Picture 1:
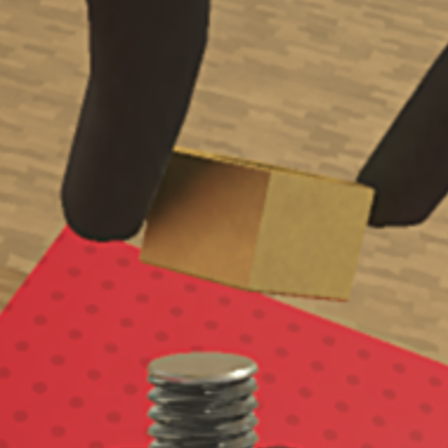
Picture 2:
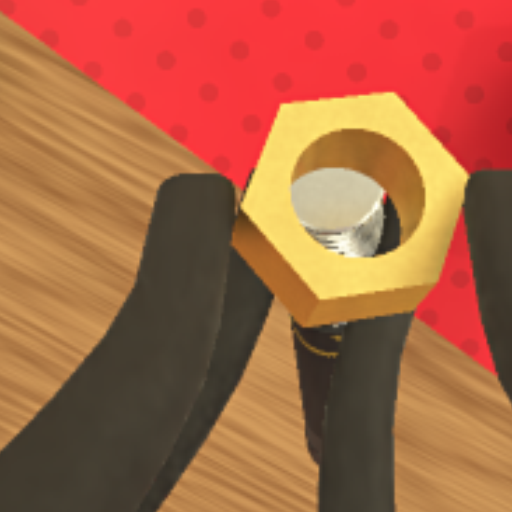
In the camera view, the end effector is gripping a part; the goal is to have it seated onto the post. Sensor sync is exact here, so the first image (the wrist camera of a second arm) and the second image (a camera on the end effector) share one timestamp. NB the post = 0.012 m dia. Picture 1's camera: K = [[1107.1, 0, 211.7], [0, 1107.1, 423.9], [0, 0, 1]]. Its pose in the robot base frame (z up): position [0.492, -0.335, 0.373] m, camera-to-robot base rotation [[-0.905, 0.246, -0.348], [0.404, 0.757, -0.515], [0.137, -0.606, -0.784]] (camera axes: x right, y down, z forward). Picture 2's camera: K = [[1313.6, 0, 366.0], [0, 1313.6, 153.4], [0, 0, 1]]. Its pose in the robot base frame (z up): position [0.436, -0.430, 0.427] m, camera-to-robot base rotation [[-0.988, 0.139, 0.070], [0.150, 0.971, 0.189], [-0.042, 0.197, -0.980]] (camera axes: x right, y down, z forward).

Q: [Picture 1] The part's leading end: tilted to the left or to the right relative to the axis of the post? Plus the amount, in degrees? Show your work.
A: Leading end at (241, 274)
10 mm back along its center line: (263, 167)
If it were straight, that would be at (241, 165)
The difference has a component of 22.1 px to the right
At about 10.84 px/mm, that's 22.1 / 10.84 = 2.0 mm
Its back end leans asin(2.0 / 10) = 12° that way, so its leading end points to the left
=> left, 12°
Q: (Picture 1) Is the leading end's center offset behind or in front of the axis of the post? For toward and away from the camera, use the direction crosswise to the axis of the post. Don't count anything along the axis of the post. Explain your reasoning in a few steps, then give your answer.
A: Picture 1: leading end at (241, 274), post at (202, 363)
Picture 2: leading end at (338, 227), post at (331, 183)
Let g be the gap along the axis, d the offset away from picture 1's camera, and s the offset to the right in picture 1
s ≈ 4.0 mm
In picture 1 it looks 8.4 mm out along the axis: 0.98 g + 0.22 d = 8.4
In picture 2 it looks -4.4 mm out along the axis: 0.42 g + 0.84 d - 0.33 s = -4.4
Solving: g = 10.6 mm, d = -9.0 mm
=> in front
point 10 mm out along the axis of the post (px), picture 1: (200, 268)
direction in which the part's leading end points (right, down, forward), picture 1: [-0.19, 0.95, 0.26]
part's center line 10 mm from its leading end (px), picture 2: (358, 192)
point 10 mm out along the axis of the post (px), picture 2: (329, 143)
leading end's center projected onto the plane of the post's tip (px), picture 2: (339, 265)
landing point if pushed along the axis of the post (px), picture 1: (242, 382)
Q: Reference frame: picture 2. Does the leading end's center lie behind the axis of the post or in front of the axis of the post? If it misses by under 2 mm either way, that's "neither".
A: in front
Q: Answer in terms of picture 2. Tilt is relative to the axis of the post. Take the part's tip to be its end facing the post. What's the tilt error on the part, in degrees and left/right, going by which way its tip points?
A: 11° left
